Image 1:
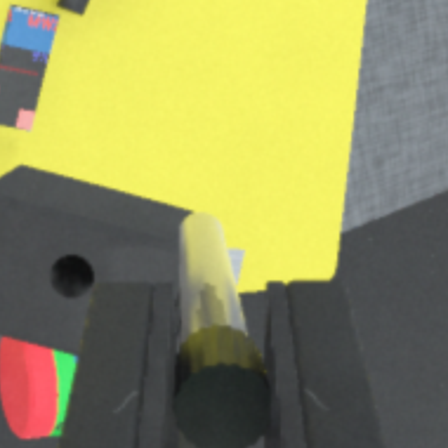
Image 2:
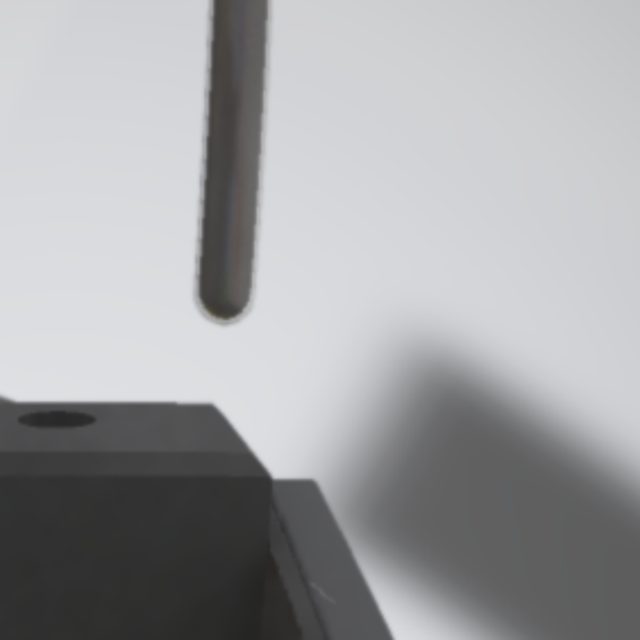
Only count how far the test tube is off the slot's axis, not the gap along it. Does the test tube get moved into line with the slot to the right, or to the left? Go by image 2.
left
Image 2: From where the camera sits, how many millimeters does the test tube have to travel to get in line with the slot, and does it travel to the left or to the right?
21.7 mm, to the left
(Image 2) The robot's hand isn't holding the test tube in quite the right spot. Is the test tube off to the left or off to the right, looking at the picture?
It's off to the right.
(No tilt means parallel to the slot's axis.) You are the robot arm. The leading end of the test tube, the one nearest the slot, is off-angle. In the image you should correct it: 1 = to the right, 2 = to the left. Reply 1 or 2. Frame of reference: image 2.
1
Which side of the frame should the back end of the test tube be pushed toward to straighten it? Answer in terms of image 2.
Left
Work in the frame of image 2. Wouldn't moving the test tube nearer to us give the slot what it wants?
Yes
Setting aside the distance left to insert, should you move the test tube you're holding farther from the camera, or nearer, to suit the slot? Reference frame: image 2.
Nearer
